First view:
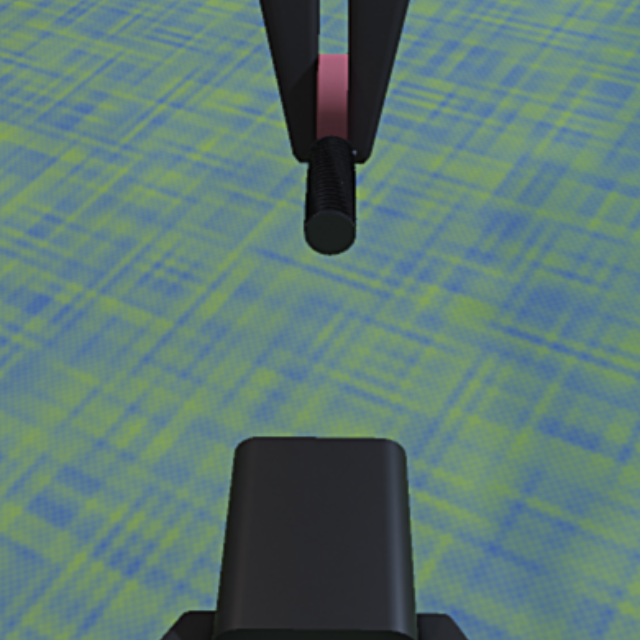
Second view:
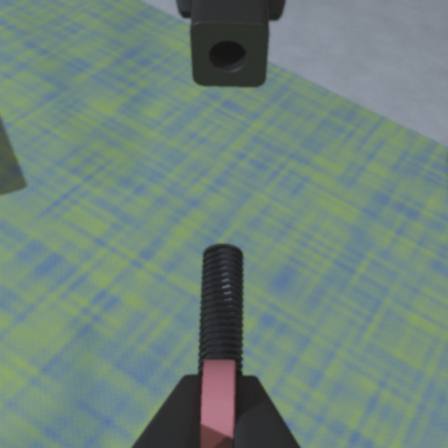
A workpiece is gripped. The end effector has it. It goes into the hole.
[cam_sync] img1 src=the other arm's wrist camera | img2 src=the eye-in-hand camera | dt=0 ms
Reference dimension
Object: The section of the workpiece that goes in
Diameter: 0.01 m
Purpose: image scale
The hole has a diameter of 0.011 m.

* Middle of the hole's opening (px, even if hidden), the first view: [323, 500]
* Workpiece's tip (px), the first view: [329, 234]
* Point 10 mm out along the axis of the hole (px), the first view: [324, 449]
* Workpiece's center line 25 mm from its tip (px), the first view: [331, 167]
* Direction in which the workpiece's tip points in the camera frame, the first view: [0.00, 0.65, -0.76]
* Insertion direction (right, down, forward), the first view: [0.00, 0.65, -0.76]
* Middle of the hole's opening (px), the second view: [228, 56]
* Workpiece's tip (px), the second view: [223, 253]
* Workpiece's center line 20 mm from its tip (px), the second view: [221, 330]
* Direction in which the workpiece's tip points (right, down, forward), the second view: [0.00, -0.85, 0.52]
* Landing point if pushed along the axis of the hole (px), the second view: [227, 58]
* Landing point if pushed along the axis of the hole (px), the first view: [323, 502]
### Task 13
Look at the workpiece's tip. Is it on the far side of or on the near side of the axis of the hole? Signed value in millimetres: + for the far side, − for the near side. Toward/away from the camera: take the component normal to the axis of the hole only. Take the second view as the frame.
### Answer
0
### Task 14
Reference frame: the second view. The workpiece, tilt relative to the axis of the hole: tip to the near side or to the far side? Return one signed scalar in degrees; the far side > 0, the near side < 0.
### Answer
0.2
